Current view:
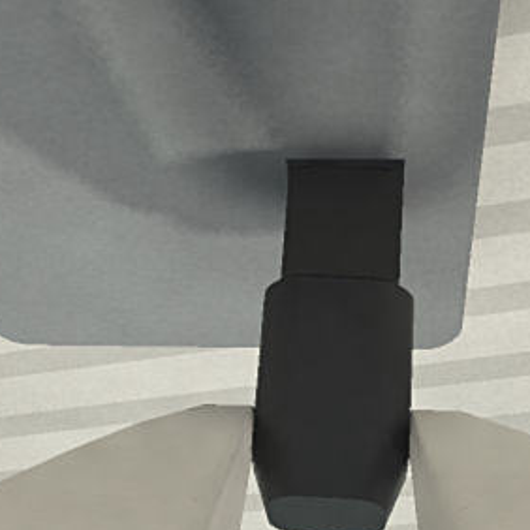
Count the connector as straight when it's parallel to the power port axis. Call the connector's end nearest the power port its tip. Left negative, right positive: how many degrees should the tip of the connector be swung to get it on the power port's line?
-2°
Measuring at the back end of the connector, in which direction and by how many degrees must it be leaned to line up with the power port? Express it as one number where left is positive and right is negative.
-2°
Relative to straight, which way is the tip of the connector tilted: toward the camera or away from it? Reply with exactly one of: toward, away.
toward
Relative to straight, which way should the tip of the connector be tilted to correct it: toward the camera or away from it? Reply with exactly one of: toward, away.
away
